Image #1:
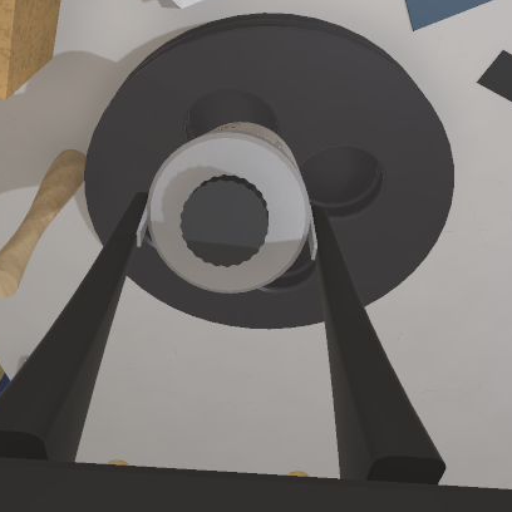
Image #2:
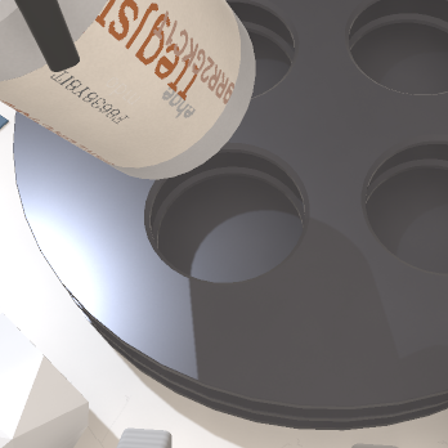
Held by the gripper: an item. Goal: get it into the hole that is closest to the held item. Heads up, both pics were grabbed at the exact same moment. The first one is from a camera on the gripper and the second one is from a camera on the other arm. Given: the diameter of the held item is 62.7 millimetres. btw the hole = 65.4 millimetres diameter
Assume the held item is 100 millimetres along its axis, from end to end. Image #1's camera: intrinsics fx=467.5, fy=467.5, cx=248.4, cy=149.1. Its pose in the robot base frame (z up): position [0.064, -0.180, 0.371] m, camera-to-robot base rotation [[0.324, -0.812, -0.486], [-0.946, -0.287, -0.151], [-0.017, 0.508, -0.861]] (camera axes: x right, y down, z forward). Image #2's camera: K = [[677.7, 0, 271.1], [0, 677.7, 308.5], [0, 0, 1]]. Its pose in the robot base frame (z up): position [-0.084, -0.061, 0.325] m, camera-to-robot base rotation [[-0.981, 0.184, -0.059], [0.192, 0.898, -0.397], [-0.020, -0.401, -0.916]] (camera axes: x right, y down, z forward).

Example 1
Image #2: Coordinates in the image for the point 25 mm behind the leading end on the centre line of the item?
(126, 51)
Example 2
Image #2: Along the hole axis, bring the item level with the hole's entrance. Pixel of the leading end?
(195, 203)
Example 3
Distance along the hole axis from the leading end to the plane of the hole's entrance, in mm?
69 mm
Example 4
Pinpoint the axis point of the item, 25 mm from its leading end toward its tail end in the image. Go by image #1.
(238, 185)
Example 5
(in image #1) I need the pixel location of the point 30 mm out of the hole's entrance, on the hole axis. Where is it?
(228, 156)
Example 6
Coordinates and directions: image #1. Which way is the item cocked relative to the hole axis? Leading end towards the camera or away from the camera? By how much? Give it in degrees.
24 degrees away
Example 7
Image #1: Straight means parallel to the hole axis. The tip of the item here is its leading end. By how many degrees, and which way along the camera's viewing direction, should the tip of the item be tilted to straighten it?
24° toward the camera
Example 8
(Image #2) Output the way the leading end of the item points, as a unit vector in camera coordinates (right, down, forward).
[0.36, 0.15, 0.92]
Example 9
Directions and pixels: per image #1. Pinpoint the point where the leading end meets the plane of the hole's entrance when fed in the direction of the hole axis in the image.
(245, 121)
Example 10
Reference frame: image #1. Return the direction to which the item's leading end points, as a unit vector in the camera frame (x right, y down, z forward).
[0.05, -0.10, 0.99]
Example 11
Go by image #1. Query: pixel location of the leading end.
(242, 177)
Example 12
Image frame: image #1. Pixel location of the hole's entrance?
(231, 133)
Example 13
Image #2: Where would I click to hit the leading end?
(169, 89)
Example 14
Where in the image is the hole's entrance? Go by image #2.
(226, 210)
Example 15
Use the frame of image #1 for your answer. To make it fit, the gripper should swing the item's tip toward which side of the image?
Left
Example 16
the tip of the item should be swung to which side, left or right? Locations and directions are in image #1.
left
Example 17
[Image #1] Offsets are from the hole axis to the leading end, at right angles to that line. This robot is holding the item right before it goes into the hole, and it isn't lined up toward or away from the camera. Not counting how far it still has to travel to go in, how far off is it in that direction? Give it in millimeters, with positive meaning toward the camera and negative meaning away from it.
+11 mm
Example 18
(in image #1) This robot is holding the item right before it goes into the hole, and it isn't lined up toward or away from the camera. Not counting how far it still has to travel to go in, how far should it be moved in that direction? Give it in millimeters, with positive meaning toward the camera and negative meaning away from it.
-11 mm
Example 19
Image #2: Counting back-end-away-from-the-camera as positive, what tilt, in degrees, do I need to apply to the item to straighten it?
10 degrees
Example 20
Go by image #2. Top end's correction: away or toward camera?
away
